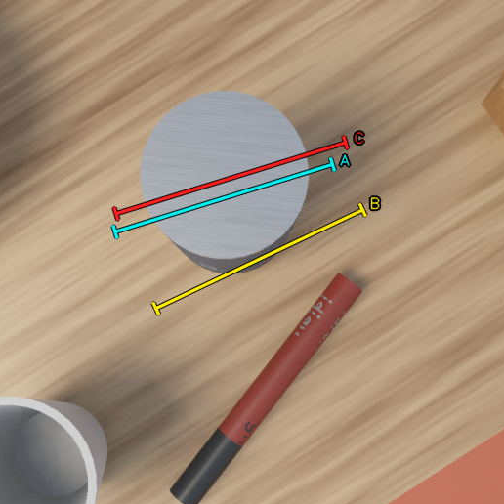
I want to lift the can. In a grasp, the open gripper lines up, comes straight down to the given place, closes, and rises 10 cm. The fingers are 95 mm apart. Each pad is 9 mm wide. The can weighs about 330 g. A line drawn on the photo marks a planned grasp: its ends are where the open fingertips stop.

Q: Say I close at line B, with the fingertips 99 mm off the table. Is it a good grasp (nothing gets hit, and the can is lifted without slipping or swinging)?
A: No.
